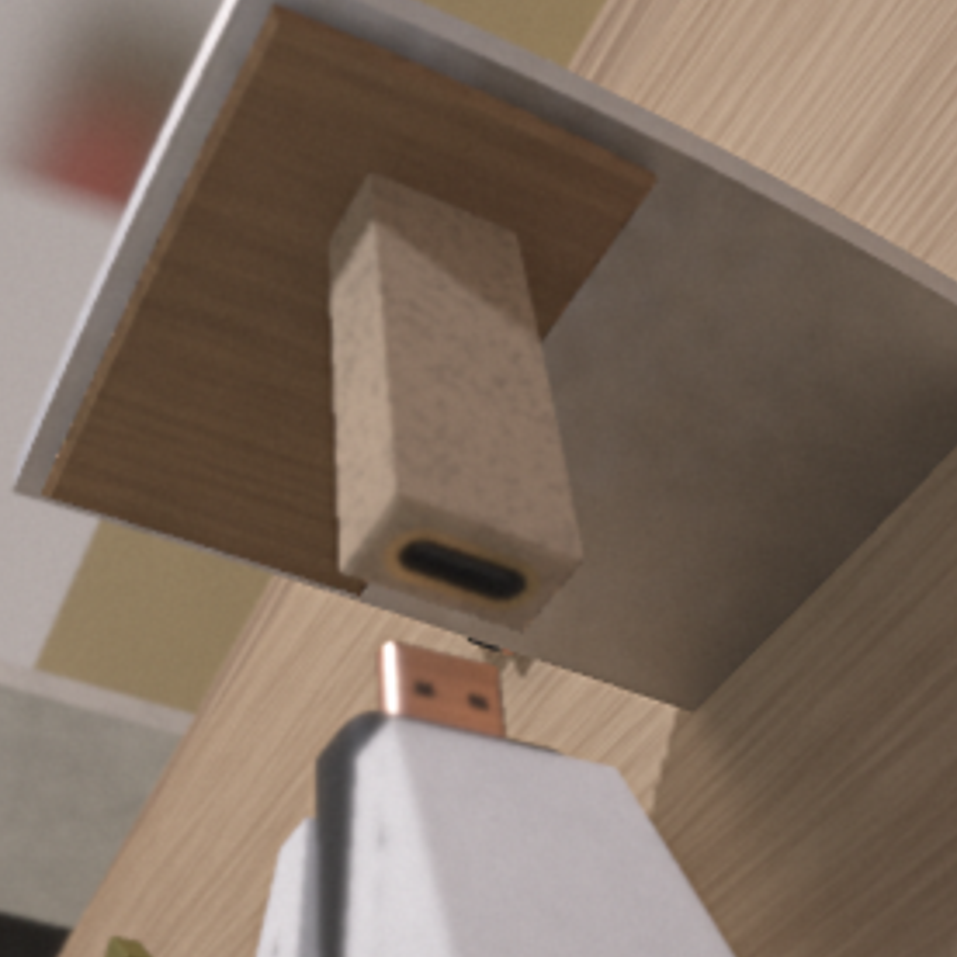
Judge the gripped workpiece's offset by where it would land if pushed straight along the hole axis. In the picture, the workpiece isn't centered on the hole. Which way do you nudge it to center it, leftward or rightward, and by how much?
Rightward, 2.1 mm

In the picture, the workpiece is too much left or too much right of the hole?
Too much left

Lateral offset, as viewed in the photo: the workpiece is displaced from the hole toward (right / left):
Left

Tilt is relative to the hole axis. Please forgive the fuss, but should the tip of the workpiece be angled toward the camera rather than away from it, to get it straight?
No

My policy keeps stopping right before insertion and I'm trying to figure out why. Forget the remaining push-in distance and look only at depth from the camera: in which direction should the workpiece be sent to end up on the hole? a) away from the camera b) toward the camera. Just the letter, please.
b

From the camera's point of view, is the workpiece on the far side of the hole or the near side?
The far side
